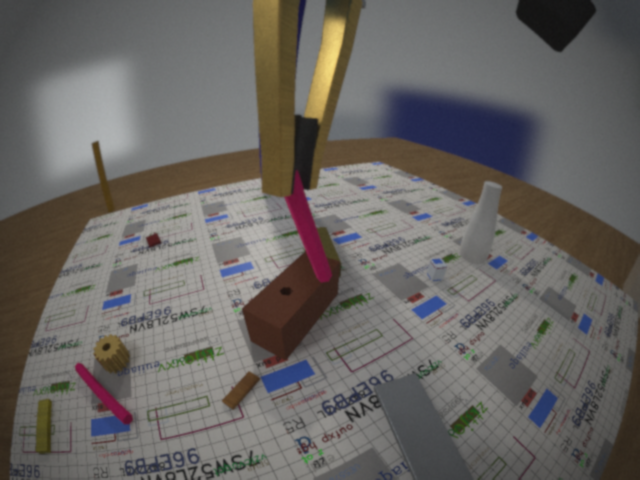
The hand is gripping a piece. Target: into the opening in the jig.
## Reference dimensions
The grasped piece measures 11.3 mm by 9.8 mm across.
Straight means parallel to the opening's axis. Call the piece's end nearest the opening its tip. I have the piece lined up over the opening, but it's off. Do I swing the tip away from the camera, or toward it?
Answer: Toward the camera.
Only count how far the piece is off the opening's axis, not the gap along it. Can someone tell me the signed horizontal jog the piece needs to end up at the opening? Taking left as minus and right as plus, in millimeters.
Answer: -30.0 mm
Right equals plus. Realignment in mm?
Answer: -30.0 mm
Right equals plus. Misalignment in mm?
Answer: 30.0 mm
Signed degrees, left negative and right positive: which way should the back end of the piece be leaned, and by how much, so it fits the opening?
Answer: +14°
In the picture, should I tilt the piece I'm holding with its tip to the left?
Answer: Yes
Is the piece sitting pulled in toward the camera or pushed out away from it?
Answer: Pulled in toward the camera, 18.8 mm.
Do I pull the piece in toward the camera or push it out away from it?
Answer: Push it out away from the camera, 18.8 mm.
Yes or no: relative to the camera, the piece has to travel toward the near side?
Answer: No
